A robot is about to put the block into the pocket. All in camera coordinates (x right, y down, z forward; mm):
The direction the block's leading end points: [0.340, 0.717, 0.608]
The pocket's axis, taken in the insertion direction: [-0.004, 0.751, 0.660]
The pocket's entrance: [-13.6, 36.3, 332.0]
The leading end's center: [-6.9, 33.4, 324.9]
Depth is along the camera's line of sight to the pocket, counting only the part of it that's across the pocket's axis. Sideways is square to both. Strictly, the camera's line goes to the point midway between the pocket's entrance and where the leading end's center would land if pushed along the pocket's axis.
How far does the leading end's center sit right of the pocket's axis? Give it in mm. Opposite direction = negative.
6.6

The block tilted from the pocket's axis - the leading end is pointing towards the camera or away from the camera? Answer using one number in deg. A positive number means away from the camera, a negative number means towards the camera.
-1.9

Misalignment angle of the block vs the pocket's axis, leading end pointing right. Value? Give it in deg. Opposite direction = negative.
20.0

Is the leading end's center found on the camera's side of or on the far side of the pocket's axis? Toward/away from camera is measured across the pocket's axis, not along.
Camera's side
